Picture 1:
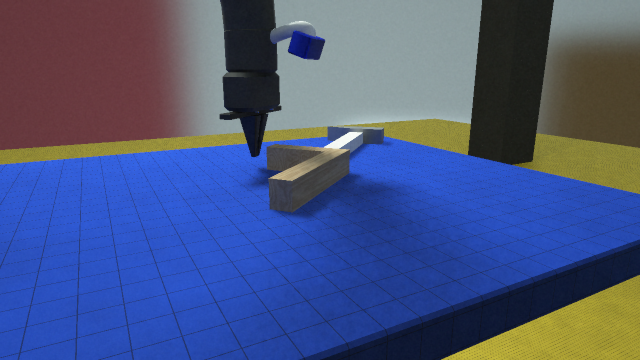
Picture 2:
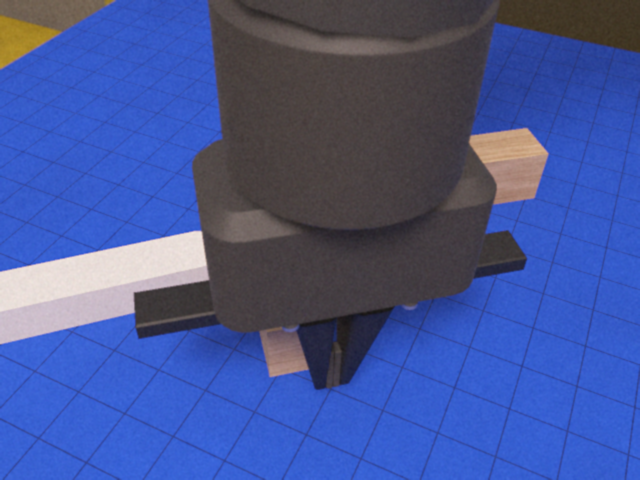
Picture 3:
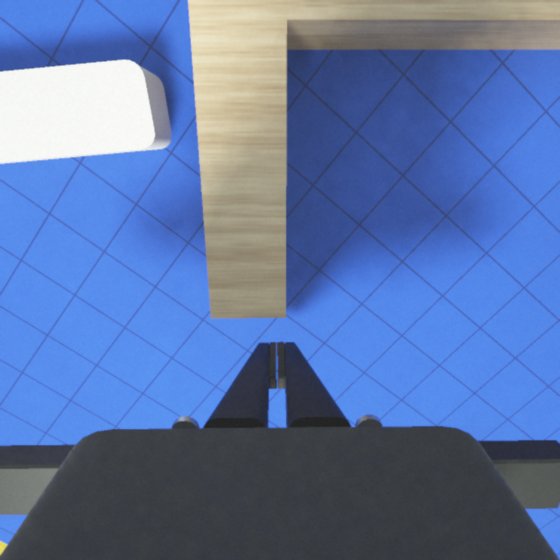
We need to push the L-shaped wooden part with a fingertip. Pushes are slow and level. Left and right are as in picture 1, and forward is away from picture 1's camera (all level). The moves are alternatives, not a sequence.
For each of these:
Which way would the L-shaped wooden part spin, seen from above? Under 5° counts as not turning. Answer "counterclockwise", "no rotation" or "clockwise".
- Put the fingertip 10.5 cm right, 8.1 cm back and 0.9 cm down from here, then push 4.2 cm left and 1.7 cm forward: no rotation
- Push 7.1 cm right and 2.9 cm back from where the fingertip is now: clockwise
